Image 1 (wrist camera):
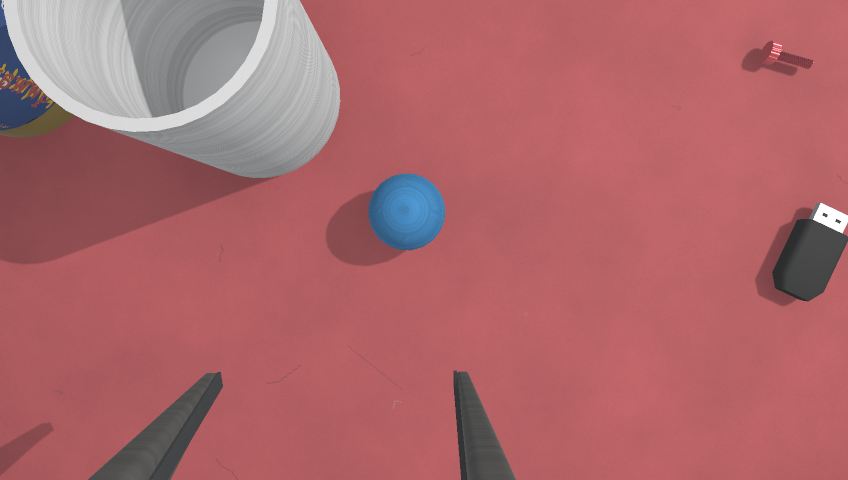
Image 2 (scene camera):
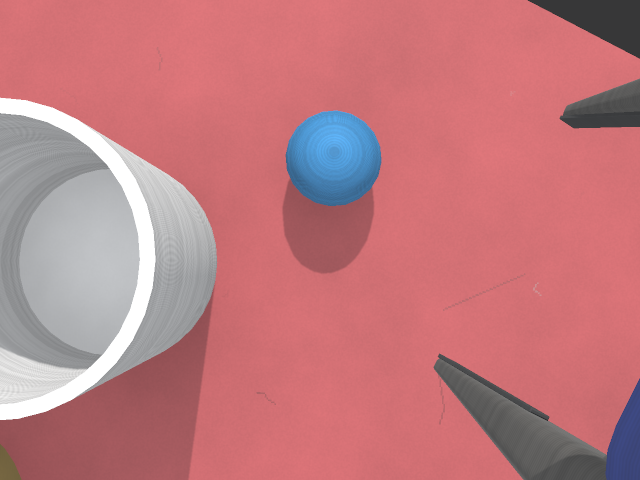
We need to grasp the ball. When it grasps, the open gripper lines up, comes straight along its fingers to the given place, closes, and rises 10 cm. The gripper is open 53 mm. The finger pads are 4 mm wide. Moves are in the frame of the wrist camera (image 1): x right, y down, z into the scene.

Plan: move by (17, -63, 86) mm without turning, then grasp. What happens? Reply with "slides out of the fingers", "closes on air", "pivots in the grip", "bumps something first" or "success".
closes on air

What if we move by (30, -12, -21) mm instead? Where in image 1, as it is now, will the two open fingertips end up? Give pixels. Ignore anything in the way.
(339, 342) and (616, 340)

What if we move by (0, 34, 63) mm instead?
(290, 430) and (443, 429)

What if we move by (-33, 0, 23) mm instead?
(132, 357) and (327, 355)

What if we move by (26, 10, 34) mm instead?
(354, 384) and (536, 383)
